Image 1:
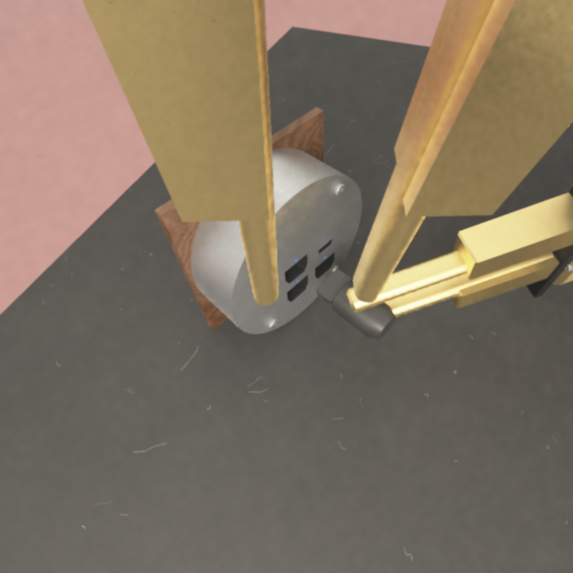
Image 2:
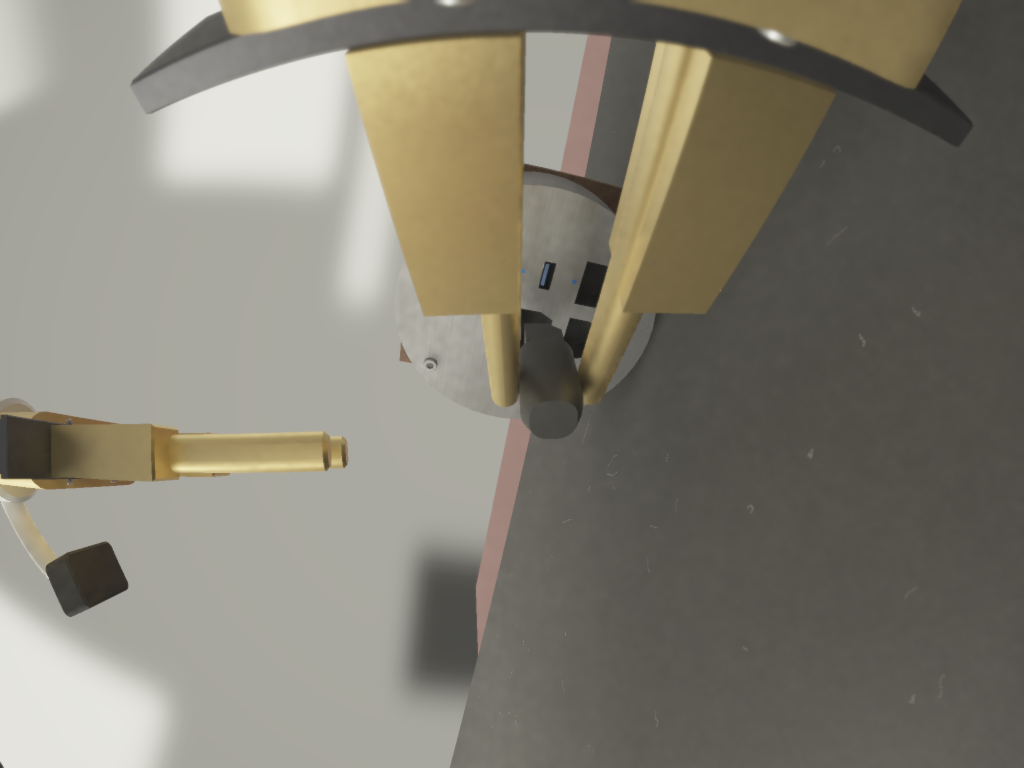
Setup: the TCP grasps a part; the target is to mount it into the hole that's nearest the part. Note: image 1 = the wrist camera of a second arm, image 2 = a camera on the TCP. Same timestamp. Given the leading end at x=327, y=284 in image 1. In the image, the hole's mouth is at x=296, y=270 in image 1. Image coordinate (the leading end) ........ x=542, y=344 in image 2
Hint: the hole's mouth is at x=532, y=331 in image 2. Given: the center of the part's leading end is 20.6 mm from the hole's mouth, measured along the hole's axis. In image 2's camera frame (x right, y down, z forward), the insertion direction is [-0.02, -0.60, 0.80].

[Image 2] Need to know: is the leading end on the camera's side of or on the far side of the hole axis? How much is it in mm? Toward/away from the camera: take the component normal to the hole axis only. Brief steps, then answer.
Image 2: leading end at x=542, y=344, hole at x=532, y=331
Image 1: leading end at x=327, y=284, hole at x=296, y=270
Let g be the gap along the axis, d the offset away from image 2's camera, and s the offset to the right in image 2
s ≈ 3.6 mm
In image 2 it looks 5.5 mm out along the axis: 0.5 g + 0.87 d - 0.02 s = 5.5
In image 1 it looks 20.3 mm out along the axis: 0.89 g - 0.05 d + 0.44 s = 20.3
Solving: g = 20.7 mm, d = -5.5 mm
So: 5.5 mm to the camera's side
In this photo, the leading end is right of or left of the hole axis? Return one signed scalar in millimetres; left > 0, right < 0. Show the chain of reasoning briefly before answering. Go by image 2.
Leading end at x=542, y=344, hole at x=532, y=331
Gap along the axis ≈ 20.6 mm
Pushed straight in, it lands at x=539, y=319
Its miss has a component of 8.3 px right
Scale that way ≈ 2.32 px/mm
Offset = 8.3 / 2.32 = 3.6 mm
So: -3.6
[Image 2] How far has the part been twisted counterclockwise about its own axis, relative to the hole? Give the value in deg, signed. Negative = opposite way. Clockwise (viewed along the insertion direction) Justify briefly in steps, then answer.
Across its leading end, its midline runs from x=524, y=344 to x=560, y=344
Matched to the hole, that would run from x=525, y=341 to x=560, y=347
So it's rolled about 13° counterclockwise
So: 13
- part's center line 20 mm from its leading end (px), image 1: x=353, y=303
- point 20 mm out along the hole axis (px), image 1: x=320, y=288
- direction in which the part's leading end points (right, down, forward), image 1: [-0.70, -0.56, 0.44]
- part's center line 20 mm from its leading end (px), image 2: x=547, y=374
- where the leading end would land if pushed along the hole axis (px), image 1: x=303, y=266
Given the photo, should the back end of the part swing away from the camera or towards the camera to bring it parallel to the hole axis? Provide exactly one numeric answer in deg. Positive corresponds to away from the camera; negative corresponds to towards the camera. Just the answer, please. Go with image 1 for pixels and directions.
0
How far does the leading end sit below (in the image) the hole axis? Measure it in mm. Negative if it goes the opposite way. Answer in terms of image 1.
-4.8
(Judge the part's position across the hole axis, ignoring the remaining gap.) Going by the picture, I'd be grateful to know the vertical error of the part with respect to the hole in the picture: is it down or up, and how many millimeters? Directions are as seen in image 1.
Up, 4.8 mm
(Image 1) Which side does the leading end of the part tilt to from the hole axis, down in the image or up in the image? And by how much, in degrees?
0 degrees
